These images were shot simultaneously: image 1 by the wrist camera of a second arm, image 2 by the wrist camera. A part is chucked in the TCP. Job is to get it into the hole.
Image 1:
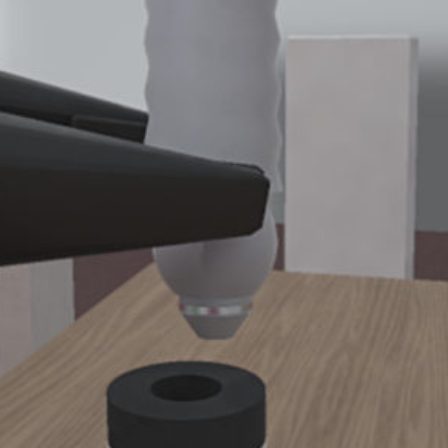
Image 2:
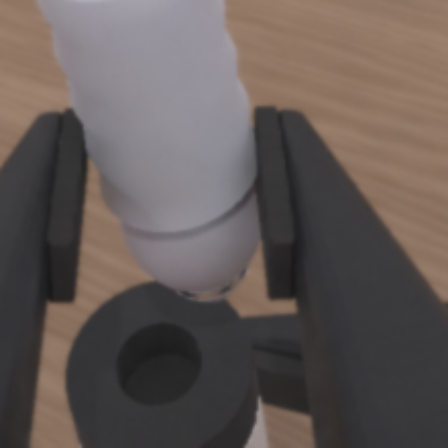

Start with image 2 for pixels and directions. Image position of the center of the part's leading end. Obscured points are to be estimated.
(214, 284)

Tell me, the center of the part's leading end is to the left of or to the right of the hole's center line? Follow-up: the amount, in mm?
Right, 7.6 mm

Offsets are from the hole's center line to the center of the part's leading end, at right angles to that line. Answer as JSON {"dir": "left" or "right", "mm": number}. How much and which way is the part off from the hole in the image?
{"dir": "right", "mm": 7.6}

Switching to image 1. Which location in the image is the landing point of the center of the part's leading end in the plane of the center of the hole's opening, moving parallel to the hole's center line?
(216, 406)

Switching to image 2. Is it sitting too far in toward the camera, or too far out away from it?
Too far out away from it

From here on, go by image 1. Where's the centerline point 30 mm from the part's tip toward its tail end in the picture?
(212, 91)

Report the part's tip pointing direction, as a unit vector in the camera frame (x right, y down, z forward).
[0.01, 1.00, 0.02]

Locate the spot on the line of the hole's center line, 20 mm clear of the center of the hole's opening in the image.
(183, 237)

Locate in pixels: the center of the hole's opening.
(186, 387)

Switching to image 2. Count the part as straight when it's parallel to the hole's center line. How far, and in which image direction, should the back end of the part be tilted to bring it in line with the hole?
4° to the right

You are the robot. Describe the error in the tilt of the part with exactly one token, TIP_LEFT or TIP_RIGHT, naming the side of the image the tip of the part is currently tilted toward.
TIP_RIGHT

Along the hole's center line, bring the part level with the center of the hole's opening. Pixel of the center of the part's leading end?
(224, 339)

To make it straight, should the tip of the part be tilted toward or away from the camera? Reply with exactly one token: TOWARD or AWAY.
AWAY

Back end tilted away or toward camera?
away

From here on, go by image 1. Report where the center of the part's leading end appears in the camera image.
(215, 335)

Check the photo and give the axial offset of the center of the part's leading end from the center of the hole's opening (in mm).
9.0 mm

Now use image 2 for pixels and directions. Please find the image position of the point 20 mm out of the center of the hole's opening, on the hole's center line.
(130, 235)

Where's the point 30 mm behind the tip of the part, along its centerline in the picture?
(152, 71)

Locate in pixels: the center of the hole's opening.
(158, 362)

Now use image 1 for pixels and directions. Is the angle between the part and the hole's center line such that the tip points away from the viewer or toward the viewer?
Toward

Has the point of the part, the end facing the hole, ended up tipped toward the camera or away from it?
Toward the camera

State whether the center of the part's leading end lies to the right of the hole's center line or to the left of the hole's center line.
Right
